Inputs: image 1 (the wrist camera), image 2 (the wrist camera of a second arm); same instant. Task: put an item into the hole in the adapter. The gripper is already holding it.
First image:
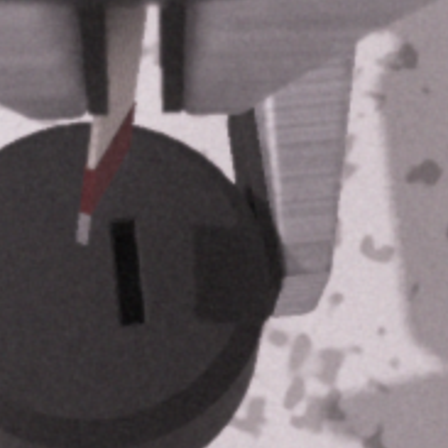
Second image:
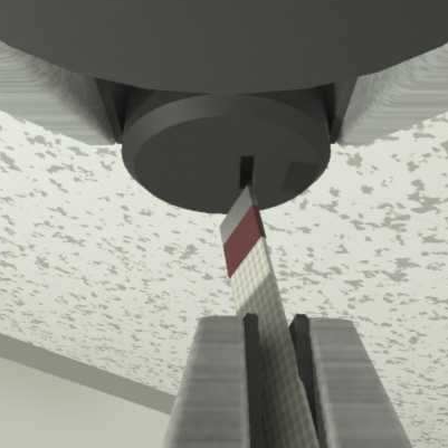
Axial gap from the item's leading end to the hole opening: 7.8 mm
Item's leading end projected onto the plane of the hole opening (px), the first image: (104, 242)
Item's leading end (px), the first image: (101, 208)
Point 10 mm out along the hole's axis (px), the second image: (248, 229)

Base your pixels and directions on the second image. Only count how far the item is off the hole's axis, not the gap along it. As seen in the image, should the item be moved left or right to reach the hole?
Right
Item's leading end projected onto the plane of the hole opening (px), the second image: (235, 164)

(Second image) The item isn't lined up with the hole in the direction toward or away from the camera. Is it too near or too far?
Too near

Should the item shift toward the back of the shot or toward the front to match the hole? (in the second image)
Toward the back
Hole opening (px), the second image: (247, 174)
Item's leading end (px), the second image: (235, 206)

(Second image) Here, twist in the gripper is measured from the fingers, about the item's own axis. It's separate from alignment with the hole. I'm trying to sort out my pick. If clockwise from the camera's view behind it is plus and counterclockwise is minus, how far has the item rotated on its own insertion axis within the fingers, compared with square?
23°
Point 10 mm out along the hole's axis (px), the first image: (126, 227)
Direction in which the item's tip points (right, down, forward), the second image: [-0.15, -0.59, 0.79]

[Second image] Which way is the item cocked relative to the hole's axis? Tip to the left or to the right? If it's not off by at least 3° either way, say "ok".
Left

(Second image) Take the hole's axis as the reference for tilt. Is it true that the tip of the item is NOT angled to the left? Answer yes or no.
no
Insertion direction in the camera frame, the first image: [0.01, 0.55, 0.84]
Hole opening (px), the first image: (128, 270)

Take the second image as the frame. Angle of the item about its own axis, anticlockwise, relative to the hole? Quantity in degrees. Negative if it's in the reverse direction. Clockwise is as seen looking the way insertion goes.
-28

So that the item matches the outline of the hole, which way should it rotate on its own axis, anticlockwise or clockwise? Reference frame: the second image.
Anticlockwise

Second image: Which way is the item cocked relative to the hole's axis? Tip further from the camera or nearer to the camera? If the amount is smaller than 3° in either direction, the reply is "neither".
Further
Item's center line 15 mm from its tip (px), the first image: (117, 92)
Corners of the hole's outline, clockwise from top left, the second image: (240, 156), (255, 156), (252, 190), (239, 190)

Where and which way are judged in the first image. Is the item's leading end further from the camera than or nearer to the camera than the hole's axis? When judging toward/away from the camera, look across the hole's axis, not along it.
Further

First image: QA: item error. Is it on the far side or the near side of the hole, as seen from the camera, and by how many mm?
Far side, 3.2 mm
